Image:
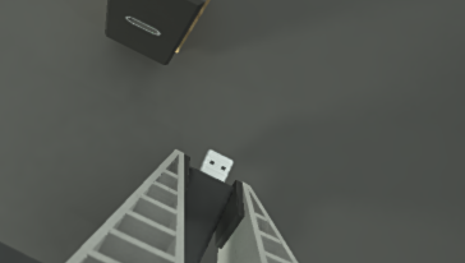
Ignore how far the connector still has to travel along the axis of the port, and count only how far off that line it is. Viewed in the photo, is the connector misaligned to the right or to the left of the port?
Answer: Right

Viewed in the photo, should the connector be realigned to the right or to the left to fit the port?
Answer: Left

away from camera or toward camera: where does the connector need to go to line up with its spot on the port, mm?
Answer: toward camera, 17.1 mm
